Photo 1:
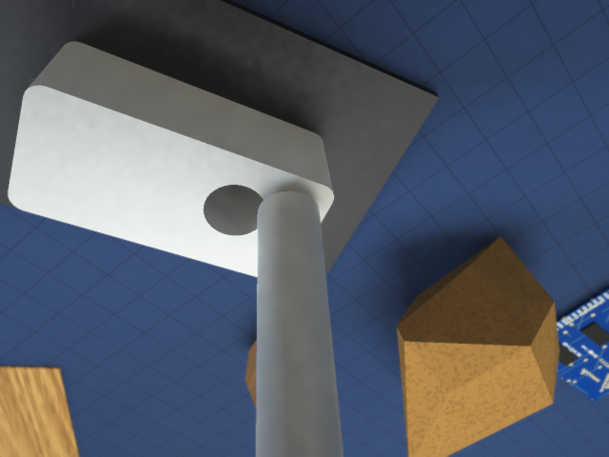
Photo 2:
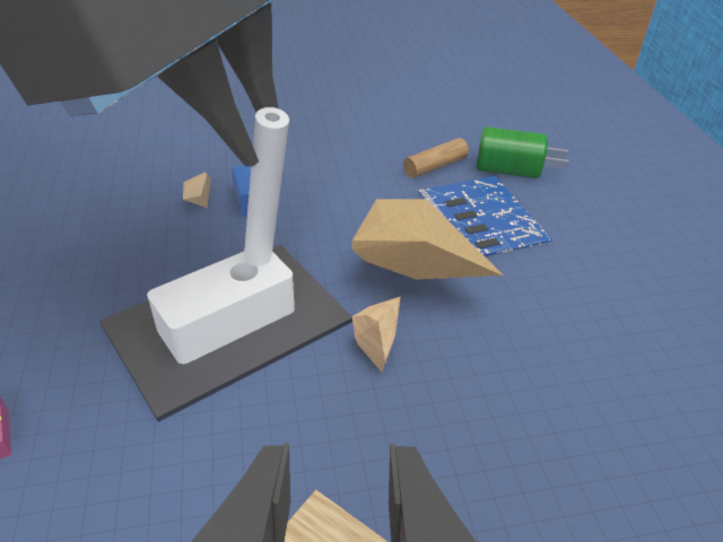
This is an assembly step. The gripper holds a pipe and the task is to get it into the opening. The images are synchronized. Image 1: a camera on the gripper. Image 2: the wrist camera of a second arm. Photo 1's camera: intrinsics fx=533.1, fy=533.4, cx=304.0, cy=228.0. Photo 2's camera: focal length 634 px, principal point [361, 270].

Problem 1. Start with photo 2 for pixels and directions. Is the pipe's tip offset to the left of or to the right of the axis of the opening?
Right

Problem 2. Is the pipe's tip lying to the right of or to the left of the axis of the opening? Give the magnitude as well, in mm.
Right, 7.5 mm

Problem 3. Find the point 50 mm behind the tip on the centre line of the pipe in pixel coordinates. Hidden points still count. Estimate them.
[265, 178]

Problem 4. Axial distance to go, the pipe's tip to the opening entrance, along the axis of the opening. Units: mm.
1.5 mm

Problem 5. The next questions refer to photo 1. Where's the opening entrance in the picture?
[235, 211]

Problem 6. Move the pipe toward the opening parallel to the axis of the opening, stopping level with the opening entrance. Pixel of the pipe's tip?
[288, 209]

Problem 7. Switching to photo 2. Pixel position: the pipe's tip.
[257, 256]

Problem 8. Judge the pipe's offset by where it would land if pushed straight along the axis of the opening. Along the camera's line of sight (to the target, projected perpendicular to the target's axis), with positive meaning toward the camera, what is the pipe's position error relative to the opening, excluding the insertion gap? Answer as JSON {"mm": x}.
{"mm": -8.7}

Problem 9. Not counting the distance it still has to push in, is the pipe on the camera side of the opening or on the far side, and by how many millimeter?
On the far side, 8.7 mm.

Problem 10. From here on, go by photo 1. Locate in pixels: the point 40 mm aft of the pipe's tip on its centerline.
[296, 389]

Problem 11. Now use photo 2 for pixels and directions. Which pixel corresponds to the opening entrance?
[244, 271]

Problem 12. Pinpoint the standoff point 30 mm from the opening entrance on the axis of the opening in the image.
[237, 222]

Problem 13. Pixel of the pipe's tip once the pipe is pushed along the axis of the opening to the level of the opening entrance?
[258, 258]

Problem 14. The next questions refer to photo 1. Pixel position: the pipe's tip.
[288, 213]

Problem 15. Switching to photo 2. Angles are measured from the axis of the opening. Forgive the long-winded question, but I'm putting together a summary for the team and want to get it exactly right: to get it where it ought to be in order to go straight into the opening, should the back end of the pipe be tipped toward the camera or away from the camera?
Away

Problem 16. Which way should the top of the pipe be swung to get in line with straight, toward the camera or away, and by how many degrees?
Away from the camera, 8°
